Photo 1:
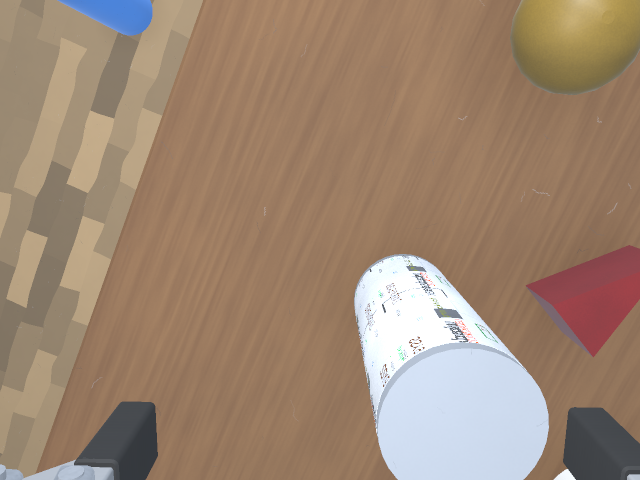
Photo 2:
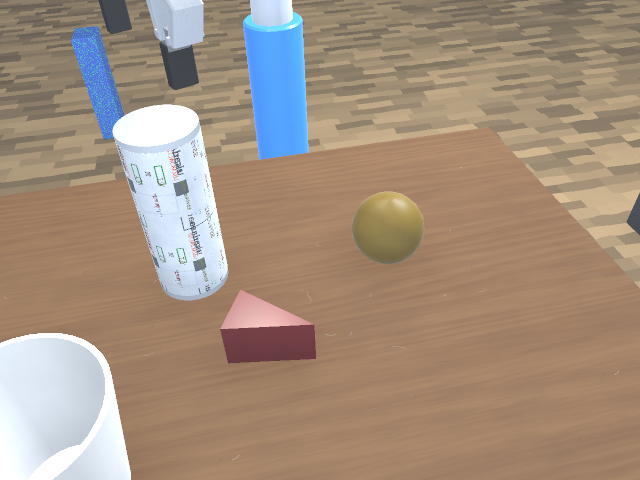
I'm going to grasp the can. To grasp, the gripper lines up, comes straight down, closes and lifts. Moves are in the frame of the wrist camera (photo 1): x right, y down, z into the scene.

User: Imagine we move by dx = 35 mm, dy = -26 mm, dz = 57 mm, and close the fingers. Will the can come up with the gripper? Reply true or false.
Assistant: false
